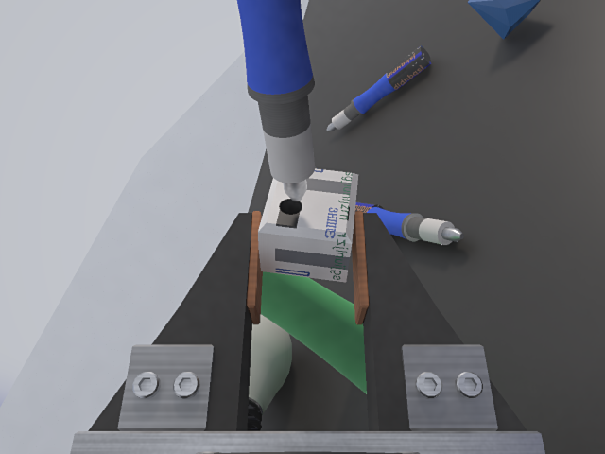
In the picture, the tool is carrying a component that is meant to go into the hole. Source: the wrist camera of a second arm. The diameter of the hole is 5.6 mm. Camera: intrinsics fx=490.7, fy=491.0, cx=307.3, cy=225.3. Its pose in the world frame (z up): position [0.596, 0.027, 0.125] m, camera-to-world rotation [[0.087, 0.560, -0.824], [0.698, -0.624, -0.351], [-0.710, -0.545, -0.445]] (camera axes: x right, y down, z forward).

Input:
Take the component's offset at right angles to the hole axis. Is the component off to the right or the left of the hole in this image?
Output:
The right
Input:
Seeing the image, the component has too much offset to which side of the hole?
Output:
The right
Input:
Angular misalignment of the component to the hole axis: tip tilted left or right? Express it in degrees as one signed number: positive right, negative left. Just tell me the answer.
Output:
7
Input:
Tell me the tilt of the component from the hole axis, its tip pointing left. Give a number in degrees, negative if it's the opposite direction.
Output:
-7
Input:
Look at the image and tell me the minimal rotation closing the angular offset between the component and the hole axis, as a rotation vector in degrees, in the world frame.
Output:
[-7, 2, 0]
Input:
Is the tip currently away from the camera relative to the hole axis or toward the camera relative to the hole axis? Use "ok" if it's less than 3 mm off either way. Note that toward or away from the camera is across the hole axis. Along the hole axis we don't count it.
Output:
ok
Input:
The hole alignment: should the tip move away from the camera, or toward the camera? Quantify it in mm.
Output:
0.3 mm away
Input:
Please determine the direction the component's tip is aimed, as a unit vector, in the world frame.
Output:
[-0.18, -0.62, -0.76]
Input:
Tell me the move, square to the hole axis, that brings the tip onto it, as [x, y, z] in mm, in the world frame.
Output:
[-0.4, -0.9, 1.1]
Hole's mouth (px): (290, 206)
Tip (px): (296, 198)
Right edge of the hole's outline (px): (302, 206)
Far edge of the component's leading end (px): (297, 194)
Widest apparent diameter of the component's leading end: 10 px
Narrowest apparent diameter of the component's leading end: 7 px
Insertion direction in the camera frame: [-0.04, 0.70, 0.72]
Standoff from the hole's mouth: 2.9 mm
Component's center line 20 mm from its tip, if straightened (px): (298, 126)
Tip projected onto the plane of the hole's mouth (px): (296, 207)
